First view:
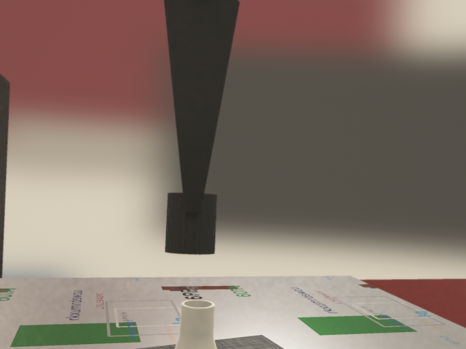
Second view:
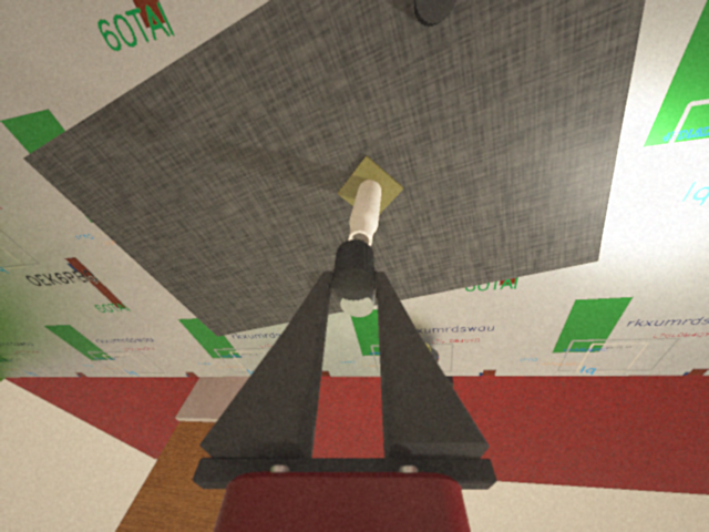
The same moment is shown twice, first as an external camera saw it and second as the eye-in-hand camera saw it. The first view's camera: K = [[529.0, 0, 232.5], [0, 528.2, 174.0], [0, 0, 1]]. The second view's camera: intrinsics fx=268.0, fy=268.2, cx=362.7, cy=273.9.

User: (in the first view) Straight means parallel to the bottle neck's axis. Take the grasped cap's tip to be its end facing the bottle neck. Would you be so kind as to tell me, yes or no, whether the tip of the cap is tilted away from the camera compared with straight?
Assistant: No
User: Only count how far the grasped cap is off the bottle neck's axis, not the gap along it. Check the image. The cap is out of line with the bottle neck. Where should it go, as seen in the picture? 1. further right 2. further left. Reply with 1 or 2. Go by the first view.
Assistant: 1
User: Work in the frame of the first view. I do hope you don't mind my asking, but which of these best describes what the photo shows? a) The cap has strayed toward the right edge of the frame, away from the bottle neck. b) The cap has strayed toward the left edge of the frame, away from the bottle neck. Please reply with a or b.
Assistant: b
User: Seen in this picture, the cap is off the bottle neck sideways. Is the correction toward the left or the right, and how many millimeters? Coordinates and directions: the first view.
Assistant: Toward the right, 5 mm
